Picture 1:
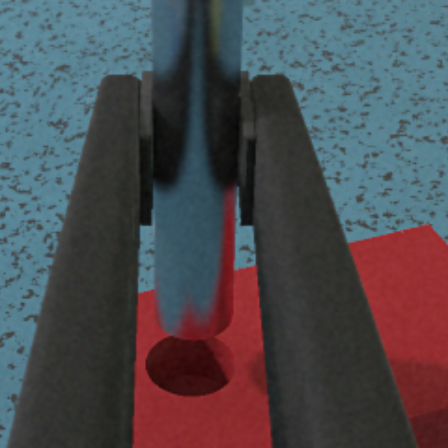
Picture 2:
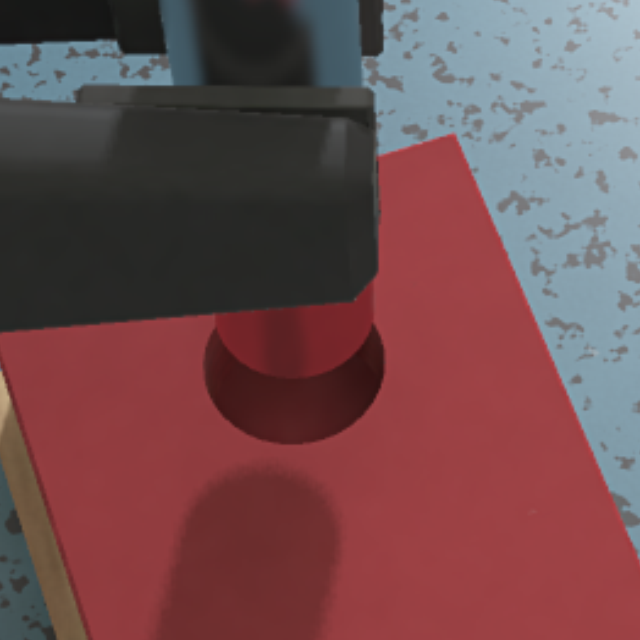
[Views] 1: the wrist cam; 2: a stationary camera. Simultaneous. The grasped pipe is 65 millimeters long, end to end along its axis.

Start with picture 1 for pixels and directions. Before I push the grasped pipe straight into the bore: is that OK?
Yes. It's lined up and straight, so guide it straight in.
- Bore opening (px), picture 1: (190, 363)
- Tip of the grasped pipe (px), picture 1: (193, 313)
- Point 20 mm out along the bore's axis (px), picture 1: (191, 276)
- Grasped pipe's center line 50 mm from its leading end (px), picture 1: (196, 63)
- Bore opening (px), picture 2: (294, 362)
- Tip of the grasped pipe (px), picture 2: (294, 306)
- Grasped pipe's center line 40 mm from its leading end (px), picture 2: (263, 39)
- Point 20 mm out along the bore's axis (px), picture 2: (280, 252)
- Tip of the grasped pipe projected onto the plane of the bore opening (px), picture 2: (301, 366)
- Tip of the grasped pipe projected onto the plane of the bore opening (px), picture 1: (192, 361)
